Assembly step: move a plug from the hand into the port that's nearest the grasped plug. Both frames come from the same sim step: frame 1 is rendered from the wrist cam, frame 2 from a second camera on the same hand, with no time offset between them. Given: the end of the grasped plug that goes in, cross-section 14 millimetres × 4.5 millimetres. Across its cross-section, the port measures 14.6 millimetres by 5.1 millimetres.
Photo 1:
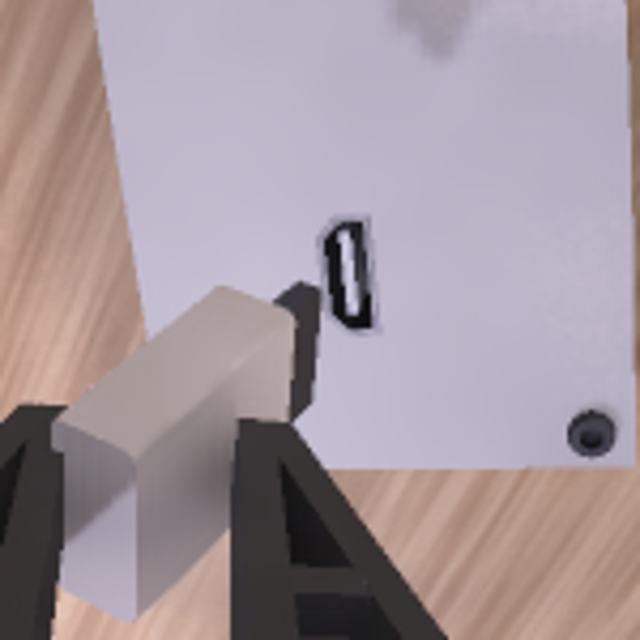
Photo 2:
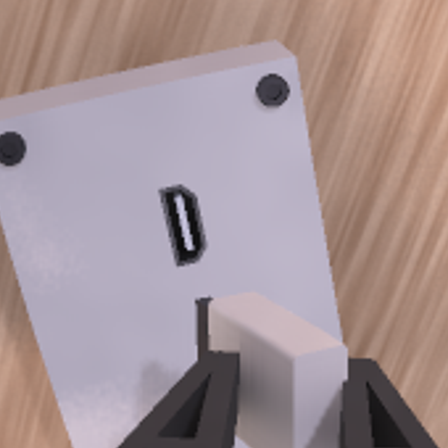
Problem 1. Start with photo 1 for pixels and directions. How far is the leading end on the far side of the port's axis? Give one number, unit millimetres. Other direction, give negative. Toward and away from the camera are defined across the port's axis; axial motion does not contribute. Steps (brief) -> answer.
Photo 1: leading end at (299, 339), port at (348, 277)
Photo 2: leading end at (208, 336), port at (184, 224)
Let g be the gap along the axis, d the offset away from photo 1's camera, and s the offset to the right in photo 1
s ≈ -2.9 mm
In photo 1 it looks 7.5 mm out along the axis: 0.46 g + 0.89 d + 0.01 s = 7.5
In photo 2 it looks 18.9 mm out along the axis: 0.34 g - 0.87 d - 0.36 s = 18.9
Solving: g = 31.9 mm, d = -8.0 mm
Answer: -8.0
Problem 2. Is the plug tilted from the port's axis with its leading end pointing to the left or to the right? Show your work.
Leading end at (299, 339)
30 mm back along its center line: (125, 496)
If it were straight, that would be at (239, 508)
The difference has a component of 113.6 px to the left
At about 11.69 px/mm, that's 113.6 / 11.69 = 9.7 mm
Its rear end leans asin(9.7 / 30) = 19° that way, so its leading end points to the right
Answer: right
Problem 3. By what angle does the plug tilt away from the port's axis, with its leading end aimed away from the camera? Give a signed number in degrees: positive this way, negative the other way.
-9
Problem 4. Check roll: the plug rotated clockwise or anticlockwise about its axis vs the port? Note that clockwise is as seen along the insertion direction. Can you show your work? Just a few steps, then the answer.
Across its leading end, its midline runs from (280, 331) to (319, 346)
Matched to the port, that would run from (280, 335) to (318, 342)
So it's rolled about 12° clockwise
Answer: clockwise
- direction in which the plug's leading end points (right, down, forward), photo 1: [0.49, -0.40, 0.77]
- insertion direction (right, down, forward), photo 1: [0.16, -0.41, 0.90]
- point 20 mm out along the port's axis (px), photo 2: (193, 262)
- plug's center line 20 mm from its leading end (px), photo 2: (267, 378)
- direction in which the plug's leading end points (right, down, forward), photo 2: [-0.60, -0.23, 0.76]
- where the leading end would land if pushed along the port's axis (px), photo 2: (191, 265)
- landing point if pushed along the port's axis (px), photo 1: (345, 212)
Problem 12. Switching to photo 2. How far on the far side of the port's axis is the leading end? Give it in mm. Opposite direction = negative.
8.7
